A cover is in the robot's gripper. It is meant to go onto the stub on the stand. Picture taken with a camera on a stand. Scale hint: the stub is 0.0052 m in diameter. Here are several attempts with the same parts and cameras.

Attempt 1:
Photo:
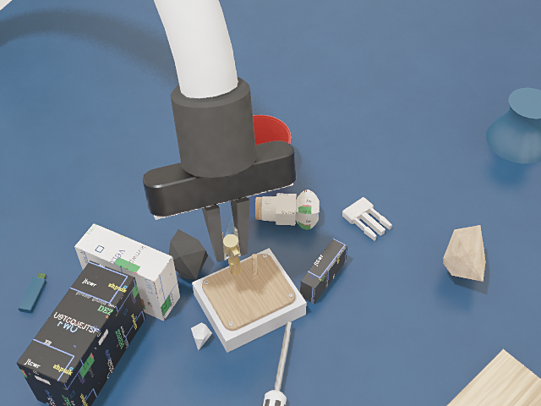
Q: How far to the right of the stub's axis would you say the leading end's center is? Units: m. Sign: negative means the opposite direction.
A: -0.0177
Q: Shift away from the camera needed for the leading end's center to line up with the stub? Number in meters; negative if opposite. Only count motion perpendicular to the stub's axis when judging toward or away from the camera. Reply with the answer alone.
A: 0.0161
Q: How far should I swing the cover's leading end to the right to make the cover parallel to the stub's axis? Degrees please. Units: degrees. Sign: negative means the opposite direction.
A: -2
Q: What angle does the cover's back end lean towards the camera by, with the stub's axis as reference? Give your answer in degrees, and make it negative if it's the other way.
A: 8
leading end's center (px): (235, 270)
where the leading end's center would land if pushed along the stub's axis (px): (235, 271)

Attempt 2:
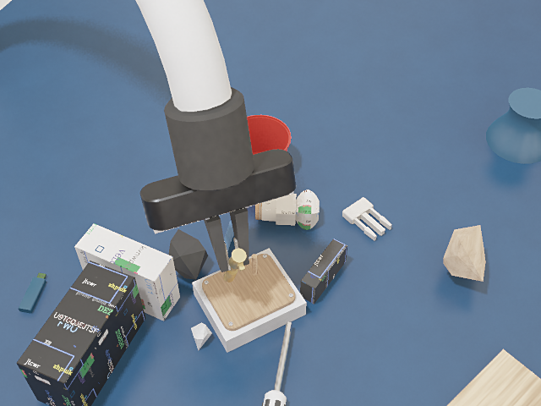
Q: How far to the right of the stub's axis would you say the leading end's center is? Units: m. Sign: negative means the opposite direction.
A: -0.0243
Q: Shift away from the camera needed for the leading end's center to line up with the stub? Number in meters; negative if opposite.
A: 0.0225
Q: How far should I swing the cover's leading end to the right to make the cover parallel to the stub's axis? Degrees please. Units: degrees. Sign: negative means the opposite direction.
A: 11
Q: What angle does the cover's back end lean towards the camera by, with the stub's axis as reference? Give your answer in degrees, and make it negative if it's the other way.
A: 16
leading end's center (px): (228, 277)
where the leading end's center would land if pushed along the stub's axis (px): (228, 278)

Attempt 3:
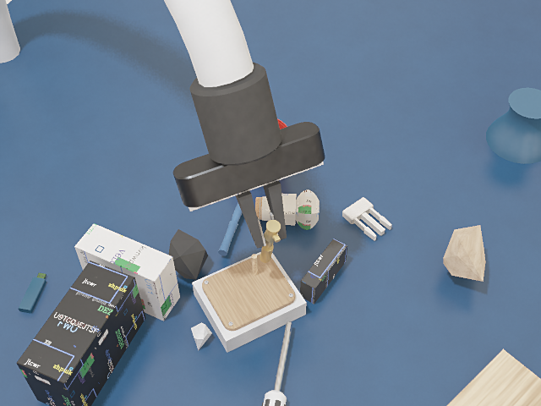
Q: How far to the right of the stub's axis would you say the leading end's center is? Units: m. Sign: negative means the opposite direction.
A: 0.0098
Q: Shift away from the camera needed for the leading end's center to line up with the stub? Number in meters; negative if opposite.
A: 0.0061
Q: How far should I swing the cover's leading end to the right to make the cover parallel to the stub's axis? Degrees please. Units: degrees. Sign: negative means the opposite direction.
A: 8
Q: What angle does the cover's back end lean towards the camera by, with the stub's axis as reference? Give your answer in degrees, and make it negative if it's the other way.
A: 7
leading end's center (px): (265, 258)
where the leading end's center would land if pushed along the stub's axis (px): (265, 261)

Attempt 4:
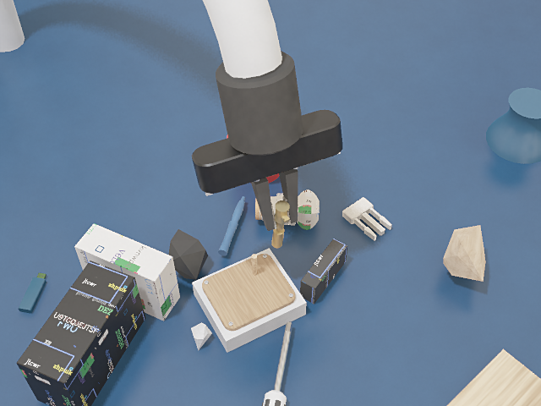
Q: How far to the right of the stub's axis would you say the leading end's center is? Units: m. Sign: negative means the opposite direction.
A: 0.0211
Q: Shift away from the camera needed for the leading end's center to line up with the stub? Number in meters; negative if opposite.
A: -0.0060
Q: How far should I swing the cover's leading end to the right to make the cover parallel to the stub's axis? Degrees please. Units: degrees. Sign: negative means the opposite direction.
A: 5
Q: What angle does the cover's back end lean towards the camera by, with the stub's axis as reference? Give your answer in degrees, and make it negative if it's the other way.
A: 2
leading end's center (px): (276, 243)
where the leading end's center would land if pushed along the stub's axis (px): (277, 250)

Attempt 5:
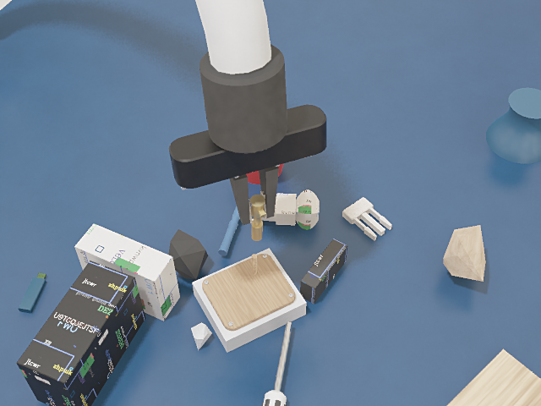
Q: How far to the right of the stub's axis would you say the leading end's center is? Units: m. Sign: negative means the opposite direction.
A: 0.0031
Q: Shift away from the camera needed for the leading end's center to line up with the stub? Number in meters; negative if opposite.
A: 0.0021
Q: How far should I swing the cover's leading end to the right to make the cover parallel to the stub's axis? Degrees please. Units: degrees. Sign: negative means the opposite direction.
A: 2
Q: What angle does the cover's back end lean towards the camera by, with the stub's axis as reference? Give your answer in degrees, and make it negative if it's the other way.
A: 6
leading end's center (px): (256, 236)
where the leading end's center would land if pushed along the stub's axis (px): (257, 257)

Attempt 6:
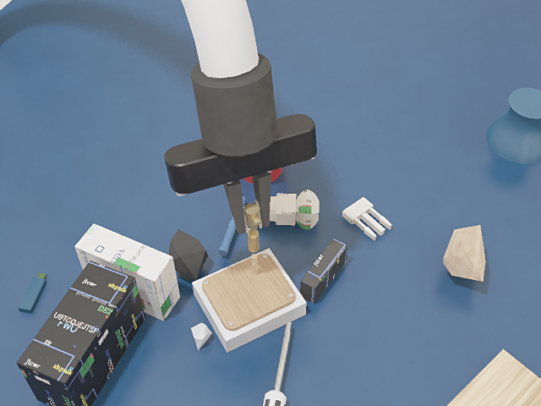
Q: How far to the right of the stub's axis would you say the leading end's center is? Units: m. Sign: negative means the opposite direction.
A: 0.0000
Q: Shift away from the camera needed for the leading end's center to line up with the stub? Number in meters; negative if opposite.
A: 0.0000
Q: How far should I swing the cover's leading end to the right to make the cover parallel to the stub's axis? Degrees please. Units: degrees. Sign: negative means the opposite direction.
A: 0
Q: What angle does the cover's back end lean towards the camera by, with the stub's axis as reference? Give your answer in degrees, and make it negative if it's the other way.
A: 0
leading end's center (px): (253, 248)
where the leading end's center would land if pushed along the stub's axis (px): (254, 256)
